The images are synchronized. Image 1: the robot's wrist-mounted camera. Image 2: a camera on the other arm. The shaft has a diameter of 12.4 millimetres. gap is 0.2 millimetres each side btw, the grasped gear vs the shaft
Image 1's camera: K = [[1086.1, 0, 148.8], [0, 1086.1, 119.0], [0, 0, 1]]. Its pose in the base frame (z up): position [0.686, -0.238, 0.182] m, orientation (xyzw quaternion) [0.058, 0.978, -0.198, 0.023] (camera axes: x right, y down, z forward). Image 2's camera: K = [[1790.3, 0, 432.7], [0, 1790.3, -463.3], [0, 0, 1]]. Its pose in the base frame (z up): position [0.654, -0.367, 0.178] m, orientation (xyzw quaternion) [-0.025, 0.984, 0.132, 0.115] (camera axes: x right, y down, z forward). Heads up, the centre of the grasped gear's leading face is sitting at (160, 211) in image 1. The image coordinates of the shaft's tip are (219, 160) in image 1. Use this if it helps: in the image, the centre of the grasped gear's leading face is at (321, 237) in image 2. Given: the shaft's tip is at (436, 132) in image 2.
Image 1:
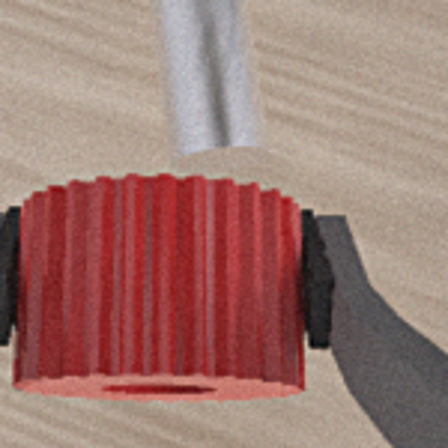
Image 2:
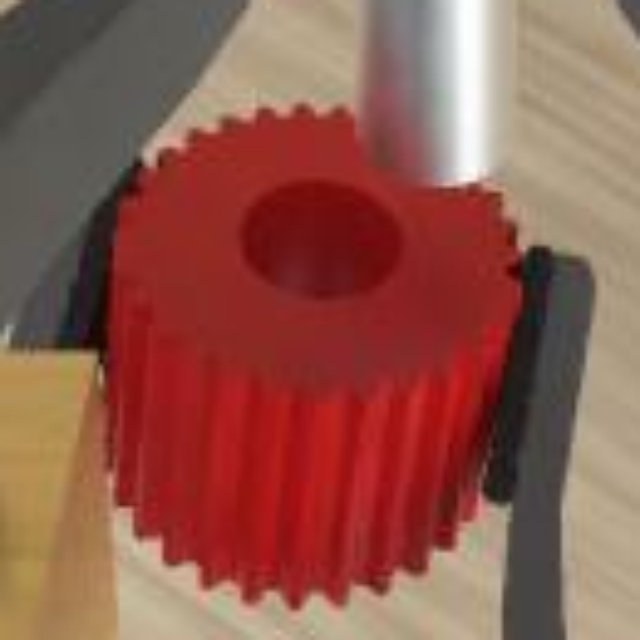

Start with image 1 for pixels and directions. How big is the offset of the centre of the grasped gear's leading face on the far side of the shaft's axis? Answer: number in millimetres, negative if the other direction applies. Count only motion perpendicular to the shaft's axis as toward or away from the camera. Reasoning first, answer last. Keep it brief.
Image 1: leading end at (160, 211), shaft at (219, 160)
Image 2: leading end at (321, 237), shaft at (436, 132)
Let g be the gap along the axis, d the offset away from image 1's camera, and s the offset to the right in image 1
s ≈ -7.7 mm
In image 1 it looks 4.9 mm out along the axis: 0.97 g + 0.24 d + 0.01 s = 4.9
In image 2 it looks 7.7 mm out along the axis: 0.77 g - 0.62 d + 0.16 s = 7.7
Solving: g = 6.7 mm, d = -6.1 mm
=> -6.1
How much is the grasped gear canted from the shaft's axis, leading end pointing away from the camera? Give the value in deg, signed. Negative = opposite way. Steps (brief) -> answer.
If it were straight, the grasped gear would be seen about 78° from end-on
It's seen about 76° from end-on
Its back end leans 78 - 76 = 2° toward the camera, so its leading end points away from the camera
=> 2
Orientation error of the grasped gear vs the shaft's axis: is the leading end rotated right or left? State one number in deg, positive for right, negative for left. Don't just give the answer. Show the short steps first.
Leading end at (160, 211)
10 mm back along its center line: (159, 298)
If it were straight, that would be at (170, 298)
The difference has a component of 10.7 px left
At about 8.89 px/mm, that's 10.7 / 8.89 = 1.2 mm
Its back end leans asin(1.2 / 10) = 7° that way, so its leading end points right
=> 7
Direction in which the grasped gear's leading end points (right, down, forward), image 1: [0.01, -0.95, 0.33]
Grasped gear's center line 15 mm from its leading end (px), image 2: (303, 384)
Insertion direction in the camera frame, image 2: [-0.01, -0.93, -0.37]
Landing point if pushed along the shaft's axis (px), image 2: (319, 169)
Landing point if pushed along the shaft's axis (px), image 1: (154, 156)
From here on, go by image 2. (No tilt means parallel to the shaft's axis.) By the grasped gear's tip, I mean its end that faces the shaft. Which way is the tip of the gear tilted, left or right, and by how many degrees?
Right, 7 degrees
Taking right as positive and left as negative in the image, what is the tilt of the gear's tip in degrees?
7°
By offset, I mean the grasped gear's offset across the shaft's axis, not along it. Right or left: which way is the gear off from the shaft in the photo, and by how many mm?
Left, 9.2 mm
